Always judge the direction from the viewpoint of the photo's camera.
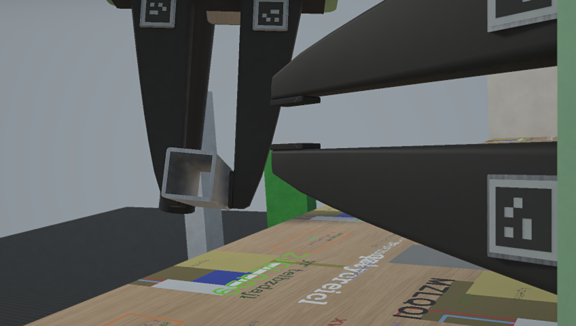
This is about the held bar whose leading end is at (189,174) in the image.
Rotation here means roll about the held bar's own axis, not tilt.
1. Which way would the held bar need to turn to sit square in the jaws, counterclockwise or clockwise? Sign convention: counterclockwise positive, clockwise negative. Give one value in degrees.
4
